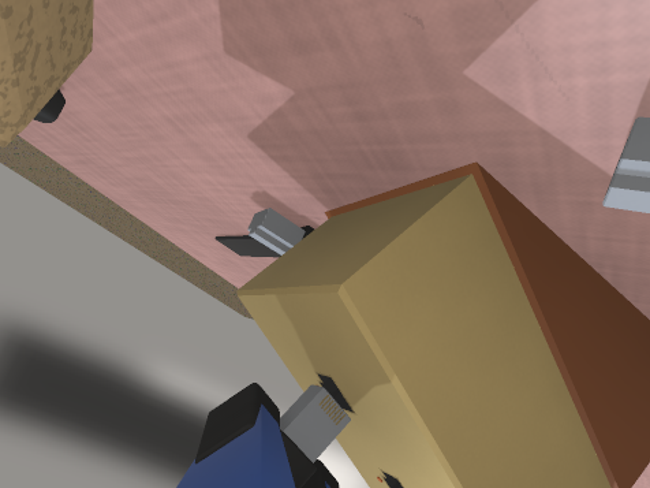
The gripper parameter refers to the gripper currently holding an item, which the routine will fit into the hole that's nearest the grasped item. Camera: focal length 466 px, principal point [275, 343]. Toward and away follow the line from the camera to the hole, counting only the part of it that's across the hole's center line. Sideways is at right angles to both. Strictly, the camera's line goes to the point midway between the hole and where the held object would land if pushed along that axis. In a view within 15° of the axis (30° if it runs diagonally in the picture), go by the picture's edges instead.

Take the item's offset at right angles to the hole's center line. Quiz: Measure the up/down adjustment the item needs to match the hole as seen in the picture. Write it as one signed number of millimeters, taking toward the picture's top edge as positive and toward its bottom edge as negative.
+0.9 mm
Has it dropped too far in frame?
Yes
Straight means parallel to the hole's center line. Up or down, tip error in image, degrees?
Up 4°
